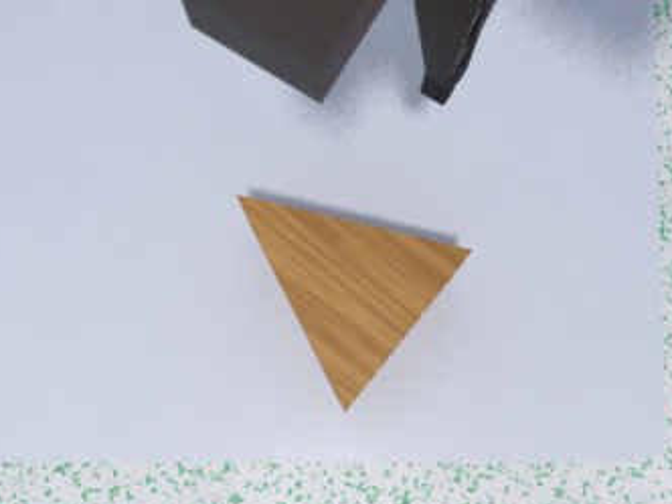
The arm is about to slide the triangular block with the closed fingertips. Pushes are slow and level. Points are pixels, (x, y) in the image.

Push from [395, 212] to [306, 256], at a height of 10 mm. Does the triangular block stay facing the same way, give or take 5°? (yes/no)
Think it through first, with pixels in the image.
In the image, it goes mostly left.
The center of mass is at [350, 297]. Projected to the push's height, it's at [349, 302].
The push's line passes above the center of mass.
Pushing left, above the center of mass, turns it counterclockwise.
Answer: no
